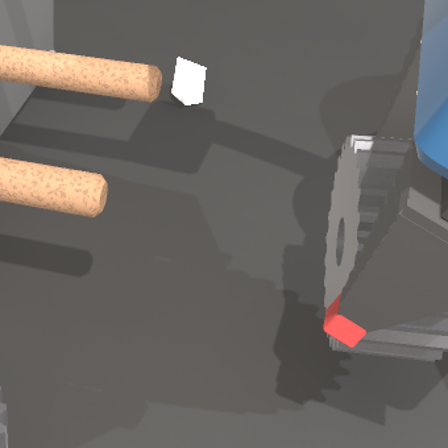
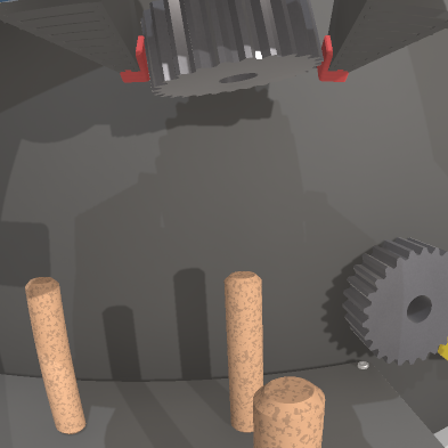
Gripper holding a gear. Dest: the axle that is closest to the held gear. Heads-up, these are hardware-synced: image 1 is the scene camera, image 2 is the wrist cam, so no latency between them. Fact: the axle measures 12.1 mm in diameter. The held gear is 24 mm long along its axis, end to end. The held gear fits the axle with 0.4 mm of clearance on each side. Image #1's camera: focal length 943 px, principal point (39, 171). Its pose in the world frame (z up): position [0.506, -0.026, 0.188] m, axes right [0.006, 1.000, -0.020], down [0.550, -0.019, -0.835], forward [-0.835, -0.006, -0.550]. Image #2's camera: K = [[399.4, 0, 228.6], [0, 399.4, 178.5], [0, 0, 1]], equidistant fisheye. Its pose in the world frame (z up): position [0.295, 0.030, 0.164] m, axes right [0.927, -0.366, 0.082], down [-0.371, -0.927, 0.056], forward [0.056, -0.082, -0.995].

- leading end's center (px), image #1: (340, 241)
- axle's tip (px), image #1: (103, 197)
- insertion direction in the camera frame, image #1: [-0.95, -0.16, 0.28]
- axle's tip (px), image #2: (242, 274)
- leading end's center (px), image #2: (238, 78)
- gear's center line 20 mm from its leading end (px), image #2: (226, 19)
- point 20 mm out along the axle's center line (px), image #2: (240, 213)
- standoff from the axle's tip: 62.6 mm
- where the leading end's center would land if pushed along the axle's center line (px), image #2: (245, 274)
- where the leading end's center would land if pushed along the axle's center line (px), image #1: (102, 199)

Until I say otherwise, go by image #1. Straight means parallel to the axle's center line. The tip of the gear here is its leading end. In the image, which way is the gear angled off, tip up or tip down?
Tip down

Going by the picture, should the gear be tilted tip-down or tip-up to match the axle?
tip-up

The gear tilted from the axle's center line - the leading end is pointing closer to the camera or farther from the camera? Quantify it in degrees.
closer, 6.4 degrees

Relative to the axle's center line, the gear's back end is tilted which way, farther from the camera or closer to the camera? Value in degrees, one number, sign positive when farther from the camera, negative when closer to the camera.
6.4

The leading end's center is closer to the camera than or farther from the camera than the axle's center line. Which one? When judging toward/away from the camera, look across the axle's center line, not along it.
closer

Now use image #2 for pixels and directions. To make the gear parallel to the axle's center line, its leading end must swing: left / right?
left

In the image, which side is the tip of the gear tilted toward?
Right
